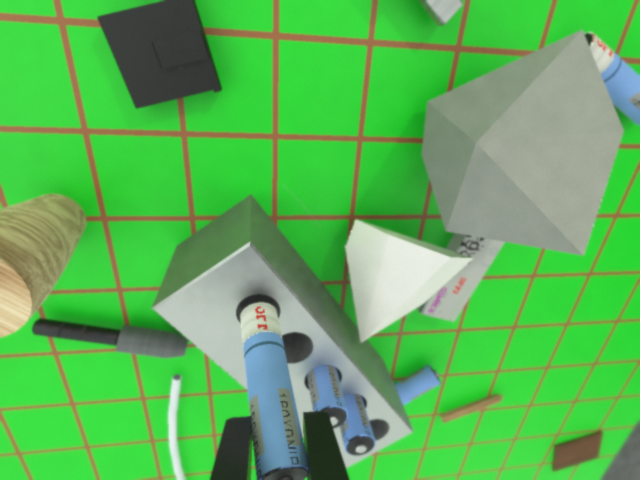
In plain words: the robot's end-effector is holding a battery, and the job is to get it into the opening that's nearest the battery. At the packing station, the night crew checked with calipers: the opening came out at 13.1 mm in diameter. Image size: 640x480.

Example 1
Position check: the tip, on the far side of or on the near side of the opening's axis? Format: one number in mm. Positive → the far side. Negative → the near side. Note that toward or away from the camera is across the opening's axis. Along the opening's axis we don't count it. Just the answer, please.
-1.5

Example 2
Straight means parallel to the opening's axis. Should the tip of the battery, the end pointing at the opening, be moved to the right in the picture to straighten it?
Yes

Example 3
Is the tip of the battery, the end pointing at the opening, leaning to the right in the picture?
No

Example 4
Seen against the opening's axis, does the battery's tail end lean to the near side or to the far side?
Far side

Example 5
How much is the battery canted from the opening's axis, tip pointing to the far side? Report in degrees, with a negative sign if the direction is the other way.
-10.2

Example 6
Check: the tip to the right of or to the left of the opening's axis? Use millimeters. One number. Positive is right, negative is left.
0.0
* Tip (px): (258, 314)
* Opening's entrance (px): (258, 312)
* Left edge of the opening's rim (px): (235, 313)
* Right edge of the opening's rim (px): (280, 311)
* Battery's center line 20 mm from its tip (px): (267, 374)
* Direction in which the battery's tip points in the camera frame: [-0.23, -0.60, 0.77]
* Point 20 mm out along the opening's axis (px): (259, 361)
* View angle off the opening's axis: 37.0°
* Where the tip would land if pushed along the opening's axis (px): (258, 308)
